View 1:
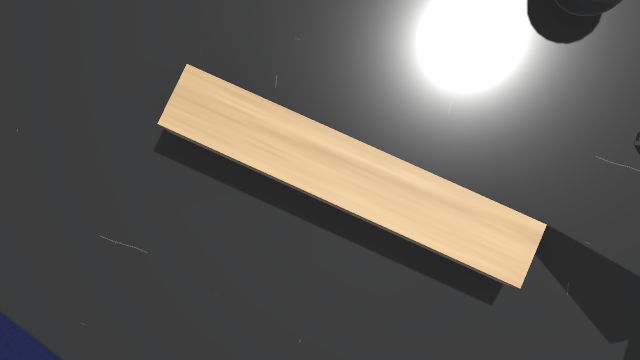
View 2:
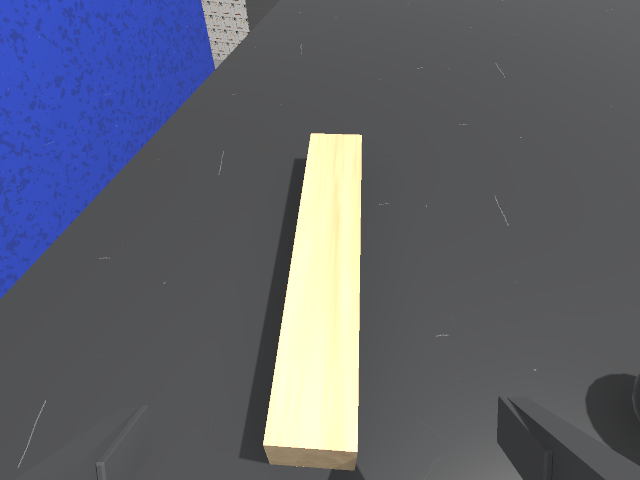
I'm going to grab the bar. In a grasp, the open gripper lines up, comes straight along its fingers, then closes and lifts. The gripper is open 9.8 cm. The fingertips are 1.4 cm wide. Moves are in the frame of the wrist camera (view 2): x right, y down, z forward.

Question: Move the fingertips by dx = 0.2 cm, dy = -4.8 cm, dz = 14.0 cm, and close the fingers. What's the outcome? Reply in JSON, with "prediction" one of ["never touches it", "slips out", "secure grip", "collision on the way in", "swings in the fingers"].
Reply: {"prediction": "secure grip"}

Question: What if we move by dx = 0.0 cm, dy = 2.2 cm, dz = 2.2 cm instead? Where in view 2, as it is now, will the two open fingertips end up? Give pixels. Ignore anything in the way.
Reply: (176, 464) and (470, 456)

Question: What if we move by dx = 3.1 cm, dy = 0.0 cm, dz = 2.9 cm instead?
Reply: (271, 390) and (550, 383)

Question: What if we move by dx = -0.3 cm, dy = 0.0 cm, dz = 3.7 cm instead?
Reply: (181, 383) and (446, 376)

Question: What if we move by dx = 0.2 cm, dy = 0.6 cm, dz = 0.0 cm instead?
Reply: (159, 448) and (505, 438)

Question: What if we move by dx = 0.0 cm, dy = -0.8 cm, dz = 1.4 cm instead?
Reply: (168, 383) and (478, 375)
